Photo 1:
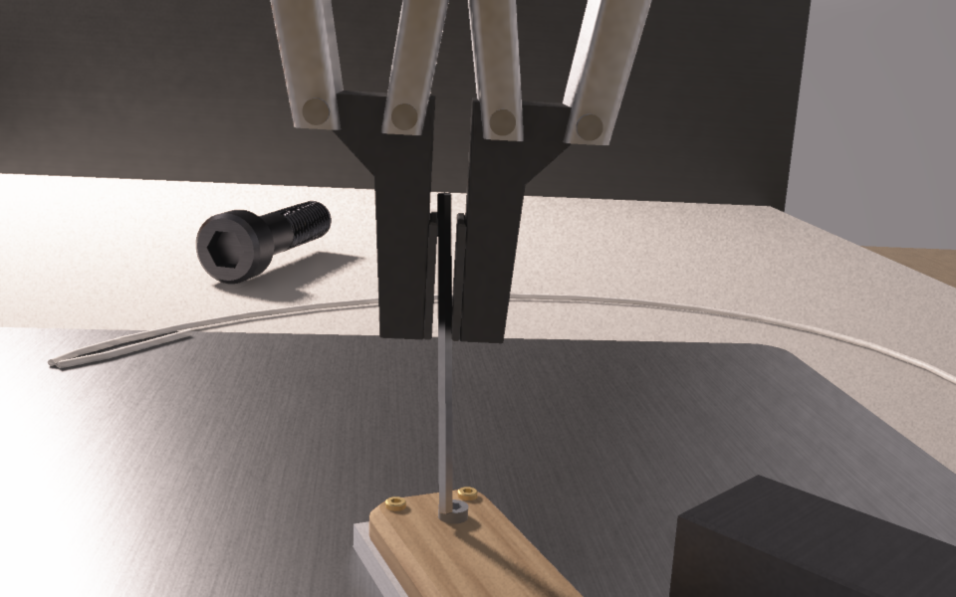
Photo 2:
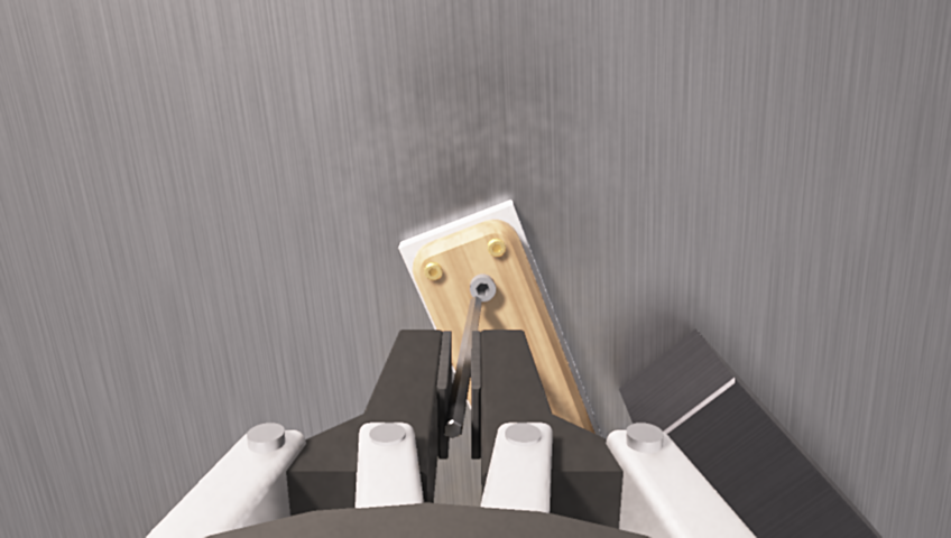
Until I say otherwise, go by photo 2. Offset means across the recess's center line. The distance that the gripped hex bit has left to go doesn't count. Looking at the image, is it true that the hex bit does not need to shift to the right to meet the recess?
No
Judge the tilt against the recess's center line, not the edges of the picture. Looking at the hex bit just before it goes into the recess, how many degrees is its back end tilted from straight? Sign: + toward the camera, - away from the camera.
+3°
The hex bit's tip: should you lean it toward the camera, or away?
toward
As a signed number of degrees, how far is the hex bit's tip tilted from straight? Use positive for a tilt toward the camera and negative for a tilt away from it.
-3°
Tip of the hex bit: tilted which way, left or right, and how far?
3° to the right
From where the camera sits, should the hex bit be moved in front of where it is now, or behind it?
in front
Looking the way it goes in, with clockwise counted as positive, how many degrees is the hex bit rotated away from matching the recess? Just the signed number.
+22
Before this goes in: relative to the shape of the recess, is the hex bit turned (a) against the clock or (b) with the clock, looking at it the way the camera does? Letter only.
b
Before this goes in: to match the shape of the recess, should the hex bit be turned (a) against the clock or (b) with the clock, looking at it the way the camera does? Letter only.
a
